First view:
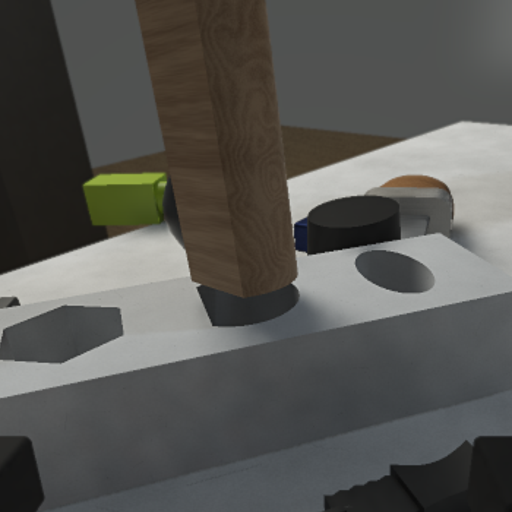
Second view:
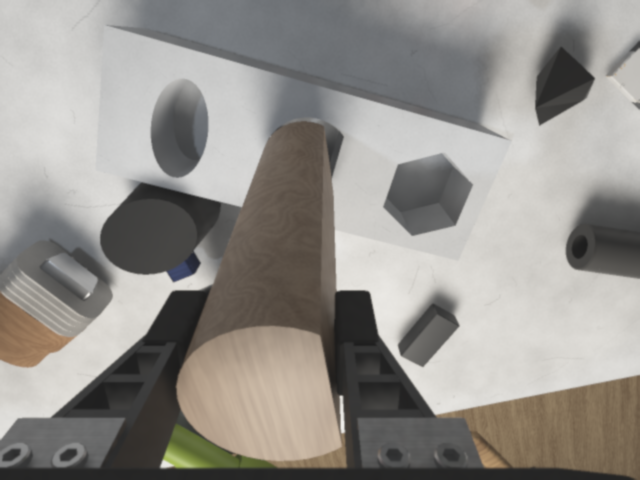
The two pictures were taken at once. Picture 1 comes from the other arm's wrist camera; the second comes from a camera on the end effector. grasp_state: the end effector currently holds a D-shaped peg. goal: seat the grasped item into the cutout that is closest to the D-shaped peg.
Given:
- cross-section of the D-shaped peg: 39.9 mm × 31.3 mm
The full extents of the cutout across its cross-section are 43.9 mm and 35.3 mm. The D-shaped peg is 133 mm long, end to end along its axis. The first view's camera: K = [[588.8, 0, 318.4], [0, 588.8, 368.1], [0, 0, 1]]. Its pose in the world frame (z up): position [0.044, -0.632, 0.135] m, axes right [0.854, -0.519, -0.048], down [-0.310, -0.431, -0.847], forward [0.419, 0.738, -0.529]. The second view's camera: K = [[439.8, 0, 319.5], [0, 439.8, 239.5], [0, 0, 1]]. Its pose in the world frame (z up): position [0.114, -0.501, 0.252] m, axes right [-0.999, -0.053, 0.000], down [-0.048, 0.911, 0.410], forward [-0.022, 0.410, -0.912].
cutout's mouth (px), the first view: [239, 298]
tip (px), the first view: [242, 279]
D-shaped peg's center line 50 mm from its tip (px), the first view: [218, 130]
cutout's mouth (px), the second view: [307, 164]
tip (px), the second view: [304, 163]
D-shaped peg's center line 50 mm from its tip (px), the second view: [298, 213]
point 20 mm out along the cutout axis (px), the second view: [306, 175]
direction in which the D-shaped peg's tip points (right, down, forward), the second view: [0.01, -0.51, 0.86]
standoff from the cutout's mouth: 7.8 mm
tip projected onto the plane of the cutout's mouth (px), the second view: [305, 159]
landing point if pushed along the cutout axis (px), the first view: [245, 299]
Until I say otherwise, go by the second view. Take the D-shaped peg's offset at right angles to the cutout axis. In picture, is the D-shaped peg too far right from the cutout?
No
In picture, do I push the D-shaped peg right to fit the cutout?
Yes
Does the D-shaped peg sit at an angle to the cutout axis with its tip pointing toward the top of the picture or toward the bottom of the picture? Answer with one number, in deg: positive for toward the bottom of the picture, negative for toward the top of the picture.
-6
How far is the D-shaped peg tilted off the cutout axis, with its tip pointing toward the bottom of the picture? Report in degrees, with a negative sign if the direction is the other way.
-6
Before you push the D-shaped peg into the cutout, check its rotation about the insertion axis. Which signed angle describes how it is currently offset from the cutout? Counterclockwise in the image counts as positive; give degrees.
+23°
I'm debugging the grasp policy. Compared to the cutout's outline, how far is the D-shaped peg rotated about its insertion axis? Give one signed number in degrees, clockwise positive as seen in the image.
-23°
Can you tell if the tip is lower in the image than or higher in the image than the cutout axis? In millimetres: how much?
higher, 2.1 mm
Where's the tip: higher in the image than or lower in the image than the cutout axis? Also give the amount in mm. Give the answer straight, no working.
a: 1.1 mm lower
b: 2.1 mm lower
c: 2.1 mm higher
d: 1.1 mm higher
c
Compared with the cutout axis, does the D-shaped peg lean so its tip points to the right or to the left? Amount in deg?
right, 1°
